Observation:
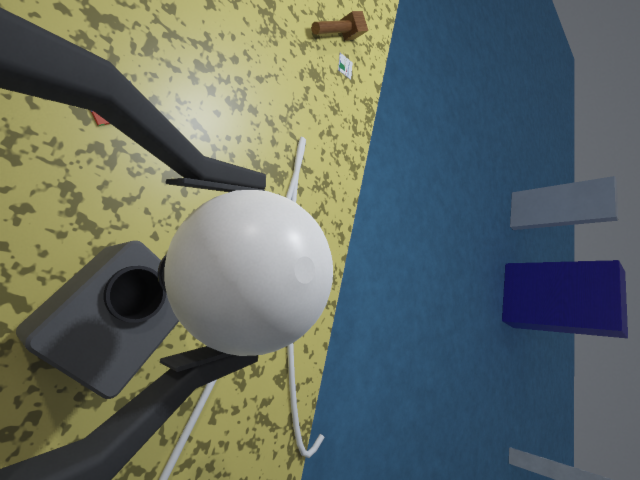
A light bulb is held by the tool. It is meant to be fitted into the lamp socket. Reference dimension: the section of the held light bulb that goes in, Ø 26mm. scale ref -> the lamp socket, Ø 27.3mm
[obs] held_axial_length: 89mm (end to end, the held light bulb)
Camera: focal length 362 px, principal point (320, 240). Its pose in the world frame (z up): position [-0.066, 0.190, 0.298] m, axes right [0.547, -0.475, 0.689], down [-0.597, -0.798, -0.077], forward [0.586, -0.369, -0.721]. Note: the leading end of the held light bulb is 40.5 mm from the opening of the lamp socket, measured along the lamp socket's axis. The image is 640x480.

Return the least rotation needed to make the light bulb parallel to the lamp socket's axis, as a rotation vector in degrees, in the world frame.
[0, 0, 0]

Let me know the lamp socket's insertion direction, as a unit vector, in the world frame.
[0.00, 0.00, -1.00]

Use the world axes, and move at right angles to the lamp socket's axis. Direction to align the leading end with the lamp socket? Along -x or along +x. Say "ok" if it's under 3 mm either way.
-x

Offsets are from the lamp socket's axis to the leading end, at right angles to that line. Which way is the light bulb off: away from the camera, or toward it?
away

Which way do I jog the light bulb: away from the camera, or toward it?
toward

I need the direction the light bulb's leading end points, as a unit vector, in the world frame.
[0.00, 0.00, -1.00]

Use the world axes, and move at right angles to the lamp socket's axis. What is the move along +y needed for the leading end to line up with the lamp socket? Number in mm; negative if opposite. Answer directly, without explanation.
-3

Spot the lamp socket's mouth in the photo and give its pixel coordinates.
(137, 293)

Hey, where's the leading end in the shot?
(183, 272)

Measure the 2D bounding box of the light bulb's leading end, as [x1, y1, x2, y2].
[158, 248, 206, 297]

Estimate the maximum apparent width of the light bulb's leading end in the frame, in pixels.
49

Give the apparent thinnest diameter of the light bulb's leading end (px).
47

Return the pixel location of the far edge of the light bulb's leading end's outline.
(206, 273)

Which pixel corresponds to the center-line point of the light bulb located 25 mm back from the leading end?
(207, 272)

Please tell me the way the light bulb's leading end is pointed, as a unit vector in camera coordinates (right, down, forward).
[-0.69, 0.07, 0.72]

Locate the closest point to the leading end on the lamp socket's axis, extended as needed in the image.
(166, 296)
